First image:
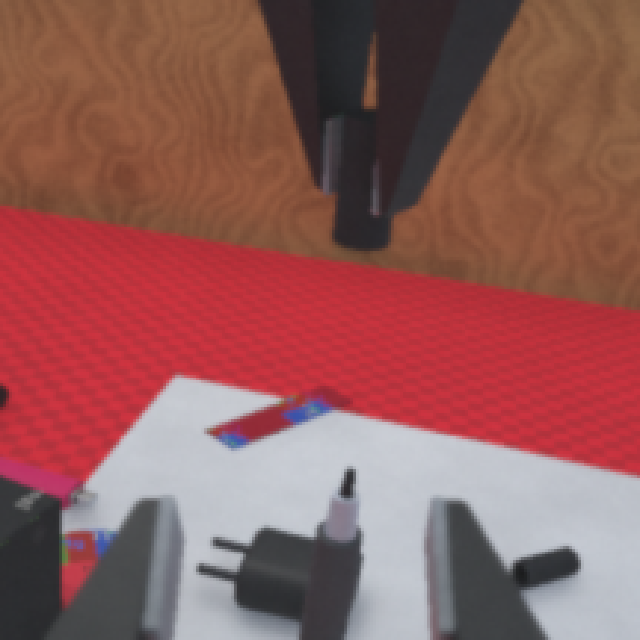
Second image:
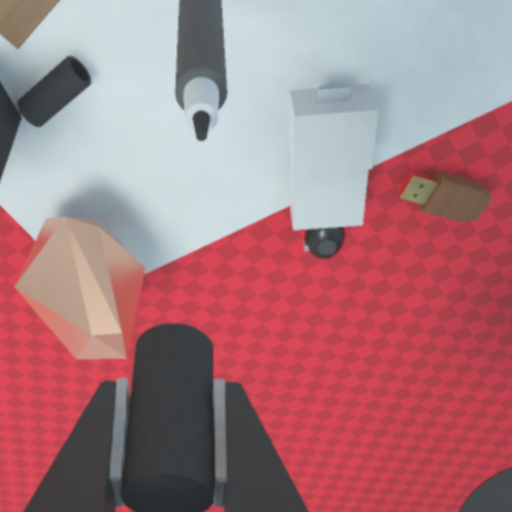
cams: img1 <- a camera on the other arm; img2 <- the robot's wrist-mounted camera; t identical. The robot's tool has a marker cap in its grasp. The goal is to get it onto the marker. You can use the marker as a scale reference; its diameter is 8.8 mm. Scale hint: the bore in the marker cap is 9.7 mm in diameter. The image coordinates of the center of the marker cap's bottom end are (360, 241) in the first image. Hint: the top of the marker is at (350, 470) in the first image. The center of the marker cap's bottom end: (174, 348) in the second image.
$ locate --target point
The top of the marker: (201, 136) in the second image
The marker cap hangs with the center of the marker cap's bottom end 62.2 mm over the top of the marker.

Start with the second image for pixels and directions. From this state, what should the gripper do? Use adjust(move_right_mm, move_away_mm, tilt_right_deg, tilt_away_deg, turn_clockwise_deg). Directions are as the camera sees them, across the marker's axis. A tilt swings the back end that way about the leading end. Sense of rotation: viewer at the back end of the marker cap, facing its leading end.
adjust(4.9, -4.0, 1, -2, 0)
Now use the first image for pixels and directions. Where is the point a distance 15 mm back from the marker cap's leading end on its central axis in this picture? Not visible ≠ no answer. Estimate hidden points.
(368, 177)
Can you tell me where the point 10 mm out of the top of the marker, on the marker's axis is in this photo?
(355, 437)
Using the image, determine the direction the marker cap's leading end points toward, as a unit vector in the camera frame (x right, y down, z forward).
[-0.09, 0.85, 0.51]
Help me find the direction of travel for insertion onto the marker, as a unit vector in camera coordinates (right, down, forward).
[-0.13, 0.86, 0.50]
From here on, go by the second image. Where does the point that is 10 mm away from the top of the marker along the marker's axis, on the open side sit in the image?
(201, 160)
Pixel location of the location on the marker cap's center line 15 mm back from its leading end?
(171, 420)
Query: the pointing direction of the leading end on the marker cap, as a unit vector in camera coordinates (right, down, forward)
[0.02, -0.74, 0.67]
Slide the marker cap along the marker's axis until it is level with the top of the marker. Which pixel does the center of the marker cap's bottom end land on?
(180, 151)
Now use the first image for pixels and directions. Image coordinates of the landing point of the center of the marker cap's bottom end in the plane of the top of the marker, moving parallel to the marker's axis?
(326, 466)
